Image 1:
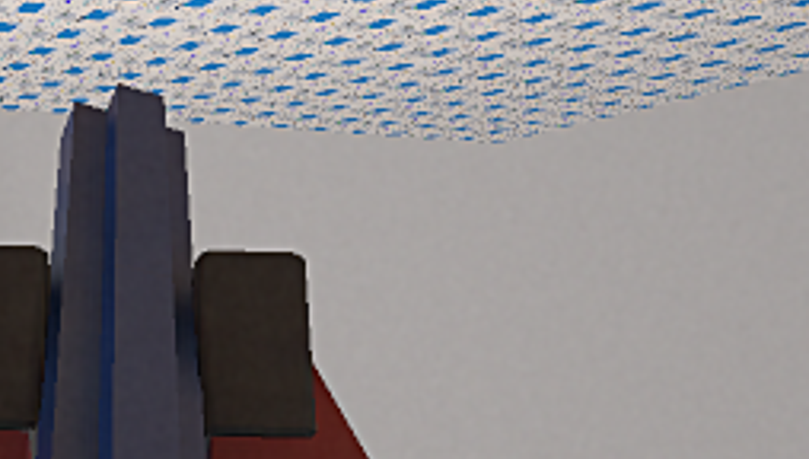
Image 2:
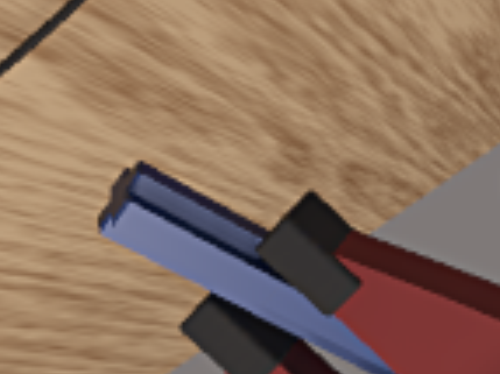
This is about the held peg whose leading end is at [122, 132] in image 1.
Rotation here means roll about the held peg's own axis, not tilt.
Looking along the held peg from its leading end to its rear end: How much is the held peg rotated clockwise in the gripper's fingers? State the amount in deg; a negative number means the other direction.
-17
